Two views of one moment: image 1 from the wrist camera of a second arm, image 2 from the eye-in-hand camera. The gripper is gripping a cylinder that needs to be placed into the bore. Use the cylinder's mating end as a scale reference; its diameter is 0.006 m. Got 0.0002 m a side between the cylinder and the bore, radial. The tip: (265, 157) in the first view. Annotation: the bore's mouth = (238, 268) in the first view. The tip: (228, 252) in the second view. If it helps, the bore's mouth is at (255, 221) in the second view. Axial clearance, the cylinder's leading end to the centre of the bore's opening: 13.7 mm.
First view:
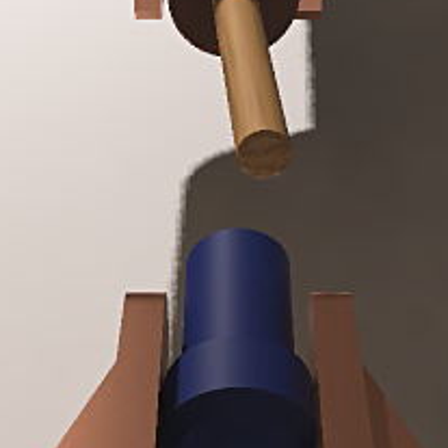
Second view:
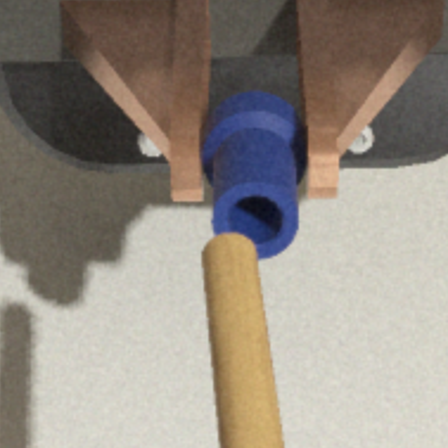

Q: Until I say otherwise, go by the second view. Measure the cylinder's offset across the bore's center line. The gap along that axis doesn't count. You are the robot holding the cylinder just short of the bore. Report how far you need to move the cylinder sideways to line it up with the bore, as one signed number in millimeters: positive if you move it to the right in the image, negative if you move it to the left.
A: +3.0 mm
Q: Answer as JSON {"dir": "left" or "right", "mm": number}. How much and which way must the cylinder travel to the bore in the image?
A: {"dir": "right", "mm": 3.0}
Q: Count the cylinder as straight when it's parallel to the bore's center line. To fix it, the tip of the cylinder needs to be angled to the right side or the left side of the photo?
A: It needs to be angled to the right side.
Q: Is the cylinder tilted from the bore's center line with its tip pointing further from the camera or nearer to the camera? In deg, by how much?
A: 6 degrees nearer
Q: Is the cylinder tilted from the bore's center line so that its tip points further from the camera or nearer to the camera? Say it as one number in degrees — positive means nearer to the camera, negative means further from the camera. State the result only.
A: 6
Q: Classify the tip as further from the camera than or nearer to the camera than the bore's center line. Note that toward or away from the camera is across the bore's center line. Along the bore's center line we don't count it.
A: Nearer
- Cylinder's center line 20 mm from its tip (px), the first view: (248, 74)
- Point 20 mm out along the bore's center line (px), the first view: (237, 150)
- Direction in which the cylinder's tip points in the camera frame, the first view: [0.08, 0.53, -0.85]
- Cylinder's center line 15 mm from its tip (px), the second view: (238, 339)
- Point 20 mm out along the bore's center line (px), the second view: (256, 311)
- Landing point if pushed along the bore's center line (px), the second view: (229, 194)
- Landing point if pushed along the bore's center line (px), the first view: (267, 240)
